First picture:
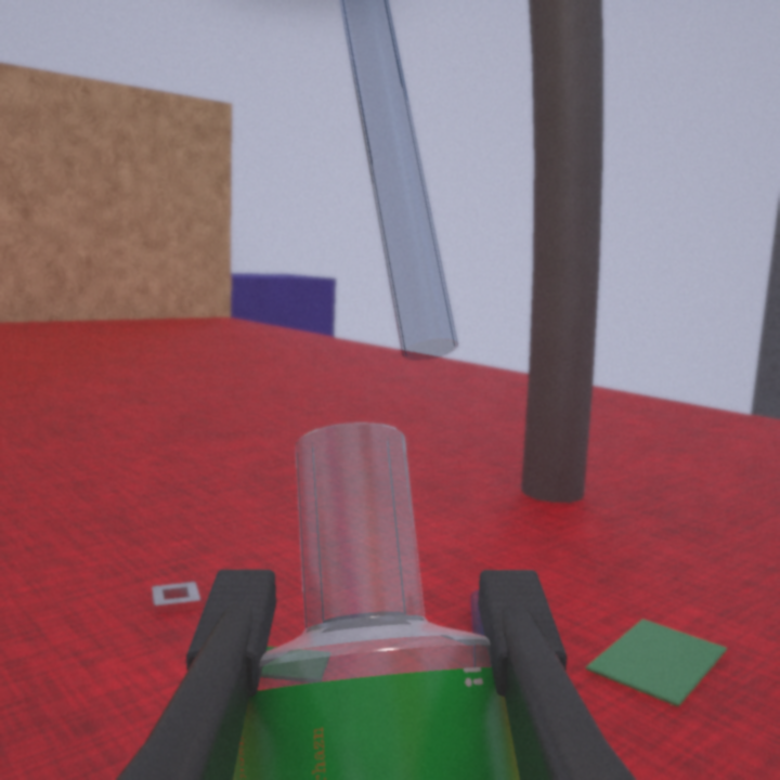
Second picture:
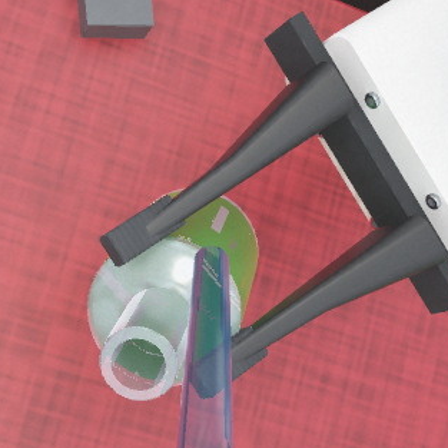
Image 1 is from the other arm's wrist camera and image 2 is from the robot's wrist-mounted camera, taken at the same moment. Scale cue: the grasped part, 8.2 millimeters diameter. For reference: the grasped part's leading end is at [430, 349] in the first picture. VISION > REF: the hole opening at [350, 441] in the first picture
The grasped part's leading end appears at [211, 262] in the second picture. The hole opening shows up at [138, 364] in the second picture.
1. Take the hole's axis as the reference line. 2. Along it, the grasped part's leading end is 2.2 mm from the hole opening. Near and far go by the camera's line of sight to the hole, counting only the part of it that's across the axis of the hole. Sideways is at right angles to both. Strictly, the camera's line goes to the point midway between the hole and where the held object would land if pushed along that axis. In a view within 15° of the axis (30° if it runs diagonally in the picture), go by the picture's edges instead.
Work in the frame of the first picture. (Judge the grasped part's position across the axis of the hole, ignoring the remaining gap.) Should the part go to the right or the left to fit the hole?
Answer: It should go to the left.
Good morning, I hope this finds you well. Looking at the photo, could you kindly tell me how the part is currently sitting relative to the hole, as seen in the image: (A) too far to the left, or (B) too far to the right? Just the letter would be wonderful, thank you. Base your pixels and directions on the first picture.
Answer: B
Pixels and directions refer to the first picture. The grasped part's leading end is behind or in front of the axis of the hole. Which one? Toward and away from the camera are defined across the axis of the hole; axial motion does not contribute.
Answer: In front
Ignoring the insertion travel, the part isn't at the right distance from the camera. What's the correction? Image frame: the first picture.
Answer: Move it farther from the camera.
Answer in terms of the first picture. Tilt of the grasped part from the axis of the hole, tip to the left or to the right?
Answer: Right
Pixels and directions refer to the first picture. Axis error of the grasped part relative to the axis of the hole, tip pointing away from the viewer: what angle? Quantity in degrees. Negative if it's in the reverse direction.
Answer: 5
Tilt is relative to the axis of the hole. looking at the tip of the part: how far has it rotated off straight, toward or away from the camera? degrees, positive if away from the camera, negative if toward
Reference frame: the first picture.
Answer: +5°
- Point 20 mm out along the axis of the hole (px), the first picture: [341, 340]
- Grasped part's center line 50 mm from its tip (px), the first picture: [376, 64]
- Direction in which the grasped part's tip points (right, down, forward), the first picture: [0.16, 0.94, -0.31]
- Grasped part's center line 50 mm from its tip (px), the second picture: [208, 342]
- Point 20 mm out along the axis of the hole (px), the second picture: [121, 398]
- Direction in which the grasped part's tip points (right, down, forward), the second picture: [0.02, -0.31, 0.95]
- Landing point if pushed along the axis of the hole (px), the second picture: [212, 260]
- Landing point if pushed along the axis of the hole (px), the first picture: [432, 363]
